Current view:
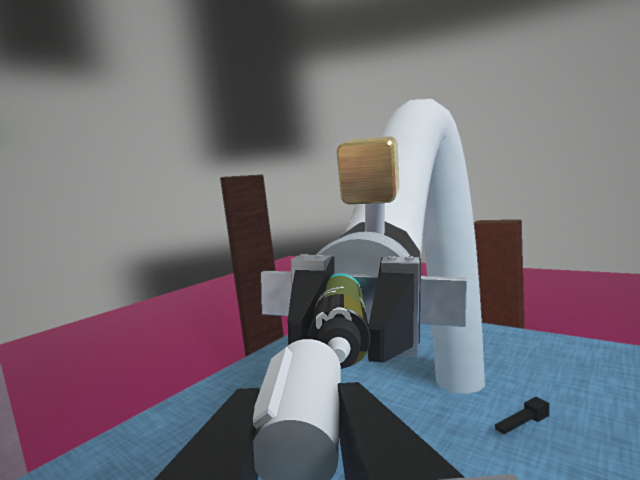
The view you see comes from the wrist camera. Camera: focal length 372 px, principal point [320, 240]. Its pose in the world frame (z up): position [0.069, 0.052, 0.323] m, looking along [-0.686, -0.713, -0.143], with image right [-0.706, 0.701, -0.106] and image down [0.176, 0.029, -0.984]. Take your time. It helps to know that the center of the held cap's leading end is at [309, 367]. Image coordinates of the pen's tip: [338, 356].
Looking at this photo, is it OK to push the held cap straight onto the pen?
No. Swing the held cap's back end 8.7° toward the viewer, pivoting on its leading end. Shift the held cap 8.2 mm to the right and 4.1 mm toward the viewer. Then guide it straight on.
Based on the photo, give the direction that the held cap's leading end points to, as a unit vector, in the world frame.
[-0.75, -0.65, 0.09]
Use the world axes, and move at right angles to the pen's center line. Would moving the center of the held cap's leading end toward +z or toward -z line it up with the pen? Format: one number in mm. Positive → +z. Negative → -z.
2.1
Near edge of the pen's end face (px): [339, 349]
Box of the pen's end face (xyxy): [330, 348, 345, 363]
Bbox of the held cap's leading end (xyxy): [278, 339, 340, 394]
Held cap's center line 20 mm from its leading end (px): [301, 414]
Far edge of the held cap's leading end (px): [305, 394]
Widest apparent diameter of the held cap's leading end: 63 px
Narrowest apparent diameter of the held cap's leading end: 55 px
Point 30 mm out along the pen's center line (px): [336, 411]
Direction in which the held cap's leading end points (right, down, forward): [0.07, -0.24, 0.97]
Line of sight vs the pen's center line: 22.6°
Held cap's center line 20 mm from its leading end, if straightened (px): [301, 402]
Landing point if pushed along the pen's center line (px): [309, 365]
